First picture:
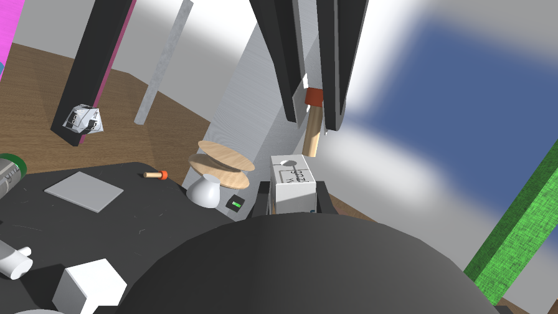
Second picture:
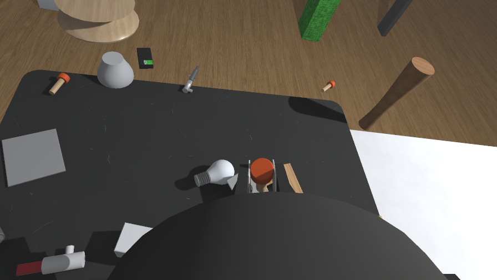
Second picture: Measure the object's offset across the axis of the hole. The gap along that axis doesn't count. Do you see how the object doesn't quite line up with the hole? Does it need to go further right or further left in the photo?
It needs to go further left.

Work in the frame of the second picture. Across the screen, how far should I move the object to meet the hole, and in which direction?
9.6 mm to the left

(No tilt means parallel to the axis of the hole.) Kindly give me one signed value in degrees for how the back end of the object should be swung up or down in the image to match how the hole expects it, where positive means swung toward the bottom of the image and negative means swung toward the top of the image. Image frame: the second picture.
+12°

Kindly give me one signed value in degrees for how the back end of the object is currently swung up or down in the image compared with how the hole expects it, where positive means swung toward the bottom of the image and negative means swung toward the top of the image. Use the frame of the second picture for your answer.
-12°

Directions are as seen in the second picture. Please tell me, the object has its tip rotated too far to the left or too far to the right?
Too far to the left.
